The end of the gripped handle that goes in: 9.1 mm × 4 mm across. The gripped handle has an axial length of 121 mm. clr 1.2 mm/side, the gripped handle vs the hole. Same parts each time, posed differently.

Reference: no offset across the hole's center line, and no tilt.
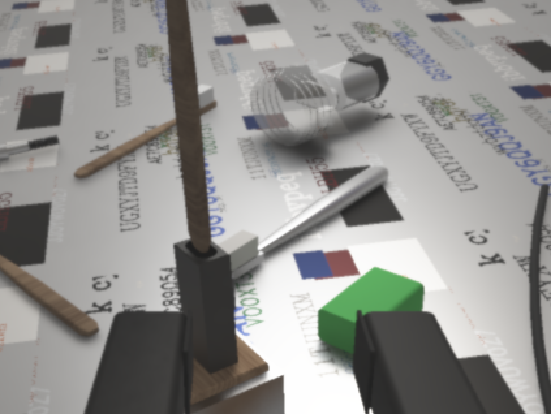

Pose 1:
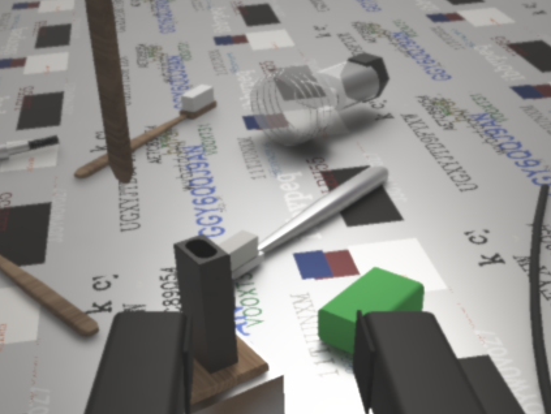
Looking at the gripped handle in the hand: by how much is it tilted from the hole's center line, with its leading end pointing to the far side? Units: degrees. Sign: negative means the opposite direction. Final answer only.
8
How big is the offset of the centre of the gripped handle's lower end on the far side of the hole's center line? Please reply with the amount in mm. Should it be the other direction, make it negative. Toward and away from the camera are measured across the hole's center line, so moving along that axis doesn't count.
23.1
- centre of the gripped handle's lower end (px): (123, 179)
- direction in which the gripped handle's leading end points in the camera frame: [0.02, 0.71, 0.71]

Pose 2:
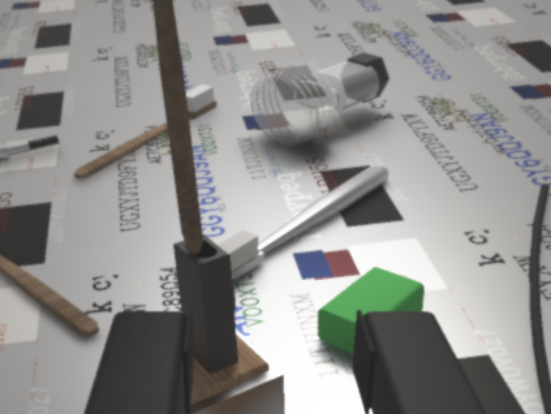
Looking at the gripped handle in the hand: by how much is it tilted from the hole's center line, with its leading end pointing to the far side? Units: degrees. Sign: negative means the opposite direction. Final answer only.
-3
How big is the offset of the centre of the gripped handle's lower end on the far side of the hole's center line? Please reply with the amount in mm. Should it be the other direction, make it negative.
-1.9
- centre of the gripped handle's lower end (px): (193, 249)
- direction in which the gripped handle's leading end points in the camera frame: [0.09, 0.82, 0.57]

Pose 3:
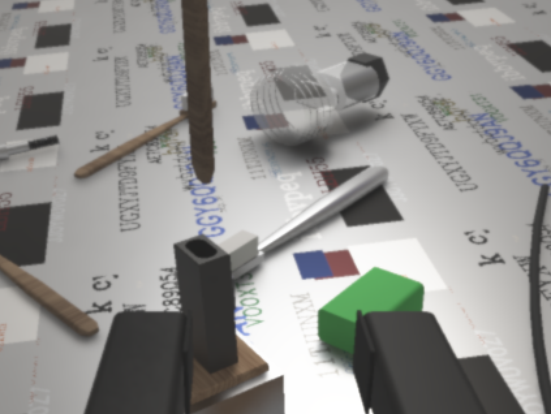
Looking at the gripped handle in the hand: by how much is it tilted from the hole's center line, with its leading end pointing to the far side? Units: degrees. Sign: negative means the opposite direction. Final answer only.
0
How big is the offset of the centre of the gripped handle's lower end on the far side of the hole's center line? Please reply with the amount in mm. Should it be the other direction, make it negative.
1.2
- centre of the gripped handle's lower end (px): (203, 180)
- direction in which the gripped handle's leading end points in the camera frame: [0.03, 0.80, 0.61]

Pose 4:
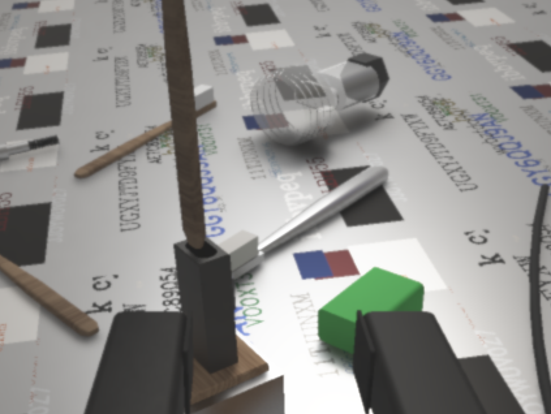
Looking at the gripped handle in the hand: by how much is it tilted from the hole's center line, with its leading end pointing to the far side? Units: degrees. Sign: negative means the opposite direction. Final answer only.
-4
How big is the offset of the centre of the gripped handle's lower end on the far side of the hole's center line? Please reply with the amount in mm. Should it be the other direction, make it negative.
-1.5
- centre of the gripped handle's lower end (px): (195, 244)
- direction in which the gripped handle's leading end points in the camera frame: [0.06, 0.83, 0.56]

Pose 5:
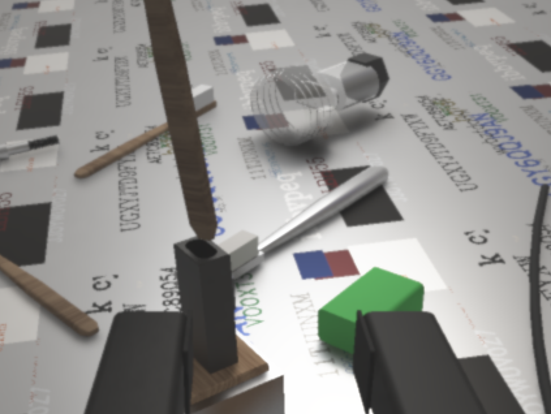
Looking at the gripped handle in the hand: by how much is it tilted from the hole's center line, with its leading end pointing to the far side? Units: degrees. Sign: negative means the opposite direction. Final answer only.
-3
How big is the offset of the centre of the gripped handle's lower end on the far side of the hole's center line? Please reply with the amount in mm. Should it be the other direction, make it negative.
0.3
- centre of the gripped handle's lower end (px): (206, 237)
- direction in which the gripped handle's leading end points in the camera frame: [0.17, 0.81, 0.57]

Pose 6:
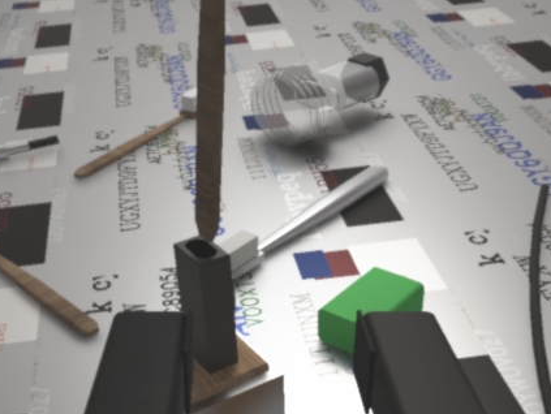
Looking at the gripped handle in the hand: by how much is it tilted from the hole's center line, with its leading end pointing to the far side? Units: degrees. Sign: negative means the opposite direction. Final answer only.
1
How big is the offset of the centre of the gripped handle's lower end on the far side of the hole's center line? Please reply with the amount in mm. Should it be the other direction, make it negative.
1.0
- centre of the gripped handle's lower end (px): (206, 237)
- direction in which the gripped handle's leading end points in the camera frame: [-0.04, 0.79, 0.62]

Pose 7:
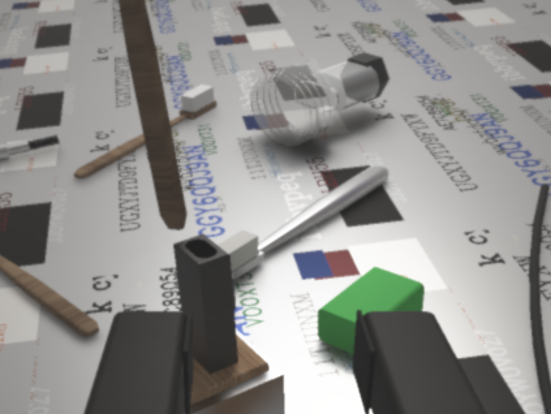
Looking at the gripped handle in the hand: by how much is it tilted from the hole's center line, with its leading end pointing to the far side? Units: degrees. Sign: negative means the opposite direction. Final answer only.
-11
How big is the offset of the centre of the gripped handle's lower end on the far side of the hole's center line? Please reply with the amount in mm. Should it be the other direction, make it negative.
8.2
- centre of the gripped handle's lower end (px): (176, 228)
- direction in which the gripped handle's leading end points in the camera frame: [0.15, 0.88, 0.46]
